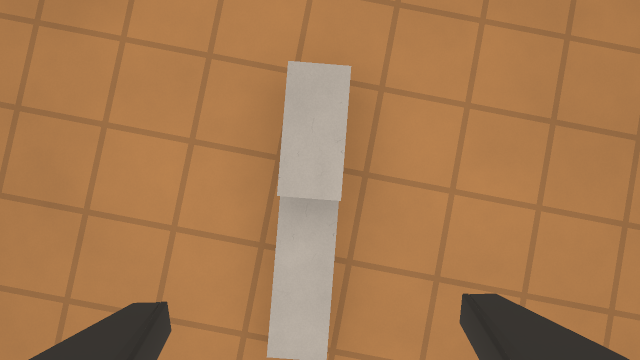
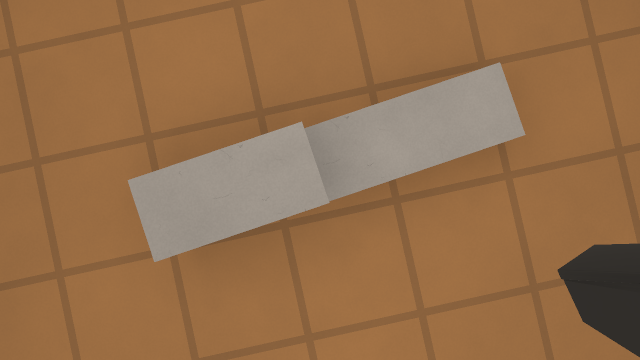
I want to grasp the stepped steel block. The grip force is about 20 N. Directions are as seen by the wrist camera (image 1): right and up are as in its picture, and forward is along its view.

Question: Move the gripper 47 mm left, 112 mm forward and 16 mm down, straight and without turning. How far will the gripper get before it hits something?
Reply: About 114 mm

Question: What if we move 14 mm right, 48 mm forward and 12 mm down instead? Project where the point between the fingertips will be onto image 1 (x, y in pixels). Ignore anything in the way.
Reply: (351, 303)
